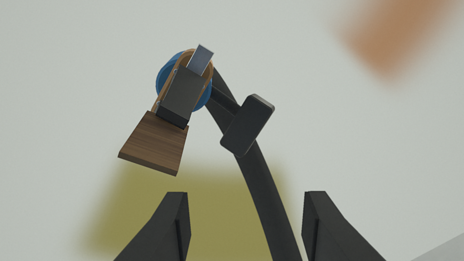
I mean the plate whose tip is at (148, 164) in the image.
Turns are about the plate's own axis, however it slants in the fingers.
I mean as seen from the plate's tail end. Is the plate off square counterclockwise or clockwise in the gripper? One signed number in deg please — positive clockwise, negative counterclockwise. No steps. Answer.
8

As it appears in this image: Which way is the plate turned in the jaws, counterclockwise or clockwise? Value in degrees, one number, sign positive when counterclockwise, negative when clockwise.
8

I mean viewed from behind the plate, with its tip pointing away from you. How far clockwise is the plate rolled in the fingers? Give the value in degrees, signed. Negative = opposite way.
8

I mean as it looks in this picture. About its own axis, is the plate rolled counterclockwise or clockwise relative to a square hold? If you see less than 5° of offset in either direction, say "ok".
Counterclockwise
